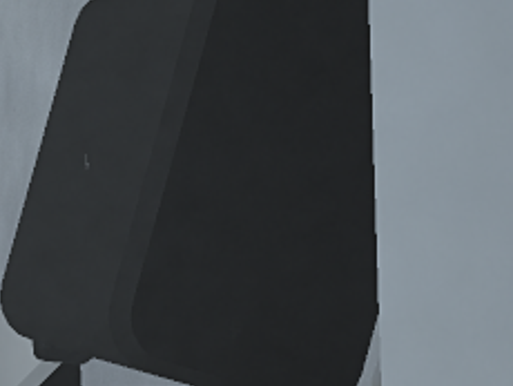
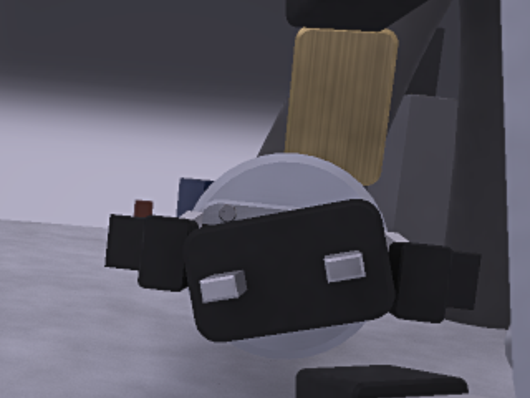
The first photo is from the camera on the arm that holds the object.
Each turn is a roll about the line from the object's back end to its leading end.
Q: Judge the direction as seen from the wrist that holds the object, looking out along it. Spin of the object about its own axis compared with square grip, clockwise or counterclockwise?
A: clockwise
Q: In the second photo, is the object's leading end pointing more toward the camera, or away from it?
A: toward
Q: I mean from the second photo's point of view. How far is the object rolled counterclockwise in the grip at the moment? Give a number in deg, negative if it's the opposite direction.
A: +16.6
